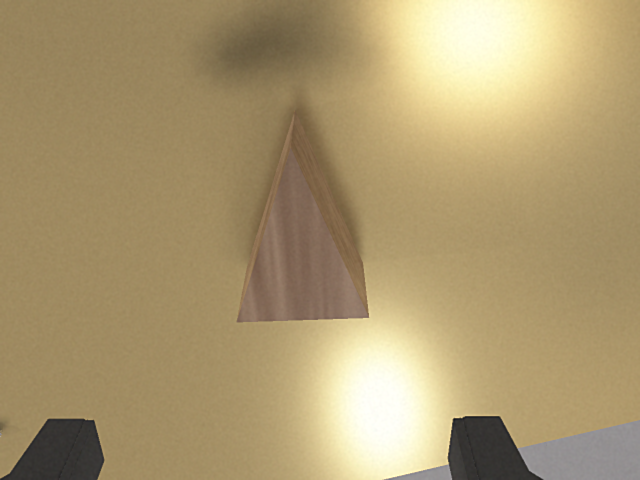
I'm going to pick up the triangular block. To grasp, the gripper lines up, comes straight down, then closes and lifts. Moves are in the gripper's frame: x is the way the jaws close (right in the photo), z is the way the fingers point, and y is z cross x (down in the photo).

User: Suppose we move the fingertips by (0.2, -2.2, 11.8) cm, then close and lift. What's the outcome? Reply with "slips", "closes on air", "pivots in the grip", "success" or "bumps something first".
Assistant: success
